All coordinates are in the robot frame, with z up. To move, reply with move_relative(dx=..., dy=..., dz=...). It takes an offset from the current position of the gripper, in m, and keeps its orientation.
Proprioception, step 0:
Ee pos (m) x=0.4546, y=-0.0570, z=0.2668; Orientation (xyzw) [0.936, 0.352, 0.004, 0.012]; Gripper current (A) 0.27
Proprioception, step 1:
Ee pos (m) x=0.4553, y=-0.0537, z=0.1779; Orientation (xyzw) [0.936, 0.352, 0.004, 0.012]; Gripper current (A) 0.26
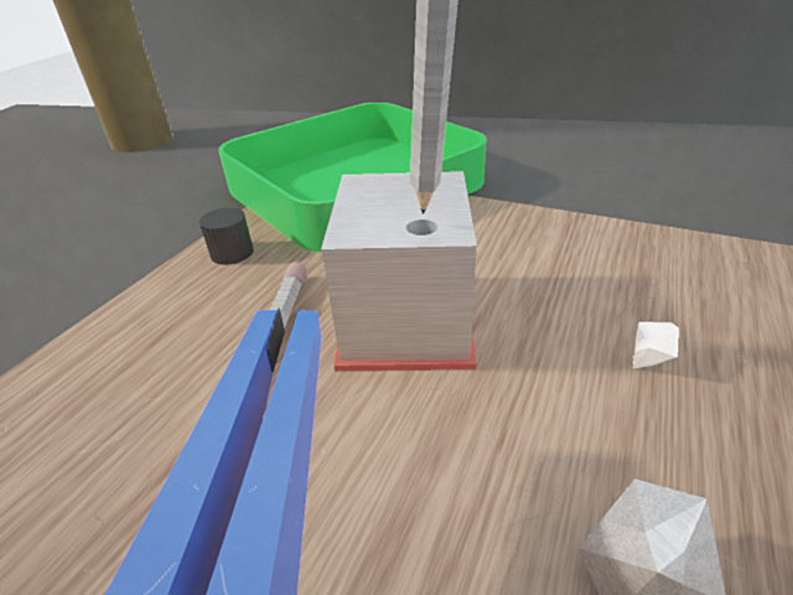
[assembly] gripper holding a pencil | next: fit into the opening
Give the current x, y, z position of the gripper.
x=0.4553, y=-0.0537, z=0.1779

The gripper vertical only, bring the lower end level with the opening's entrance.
move_relative(dx=0.0000, dy=0.0000, dz=-0.0055)

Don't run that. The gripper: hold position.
move_relative(dx=0.0000, dy=0.0000, dz=0.0000)
